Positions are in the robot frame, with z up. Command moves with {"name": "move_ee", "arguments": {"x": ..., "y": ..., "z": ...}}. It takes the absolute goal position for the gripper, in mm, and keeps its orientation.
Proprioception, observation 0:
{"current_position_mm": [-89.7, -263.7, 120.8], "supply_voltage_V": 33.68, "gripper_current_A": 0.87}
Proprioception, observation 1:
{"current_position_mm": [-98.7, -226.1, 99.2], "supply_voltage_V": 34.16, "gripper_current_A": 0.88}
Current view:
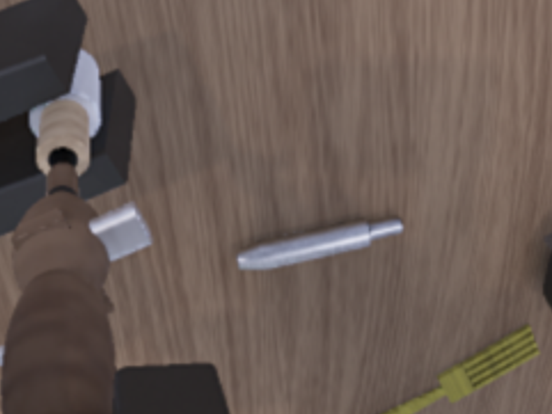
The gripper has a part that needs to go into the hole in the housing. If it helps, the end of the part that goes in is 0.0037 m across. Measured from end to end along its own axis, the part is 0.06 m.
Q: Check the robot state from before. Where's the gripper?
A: [-98.7, -226.1, 99.2]
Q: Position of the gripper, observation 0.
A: [-89.7, -263.7, 120.8]
